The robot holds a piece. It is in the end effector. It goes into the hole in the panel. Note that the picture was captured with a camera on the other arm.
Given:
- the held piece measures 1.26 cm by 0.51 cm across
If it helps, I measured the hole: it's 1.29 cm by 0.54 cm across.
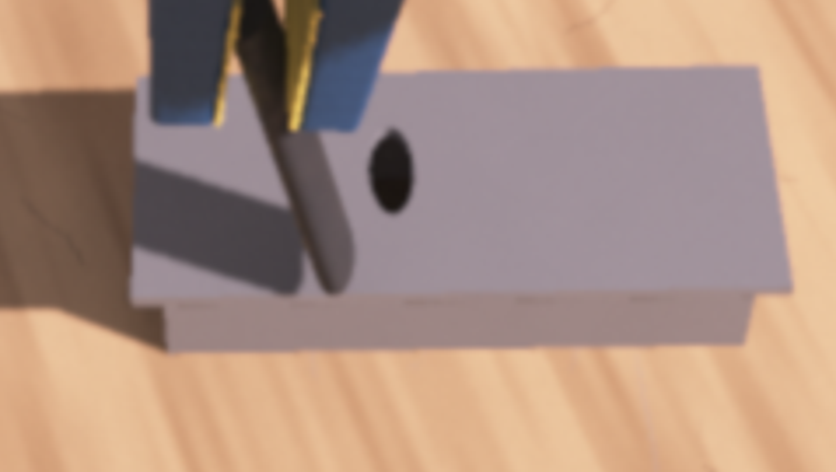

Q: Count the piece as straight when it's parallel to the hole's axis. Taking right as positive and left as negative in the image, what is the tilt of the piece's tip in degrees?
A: 11°
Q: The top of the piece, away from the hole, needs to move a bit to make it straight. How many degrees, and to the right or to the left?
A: 11° to the right
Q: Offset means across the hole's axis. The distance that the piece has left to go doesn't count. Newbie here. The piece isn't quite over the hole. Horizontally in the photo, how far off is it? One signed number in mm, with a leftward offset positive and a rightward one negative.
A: +6.5 mm
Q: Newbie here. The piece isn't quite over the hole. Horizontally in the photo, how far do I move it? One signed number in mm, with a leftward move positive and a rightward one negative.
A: -6.5 mm
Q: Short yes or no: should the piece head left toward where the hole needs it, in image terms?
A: No
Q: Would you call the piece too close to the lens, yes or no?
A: Yes
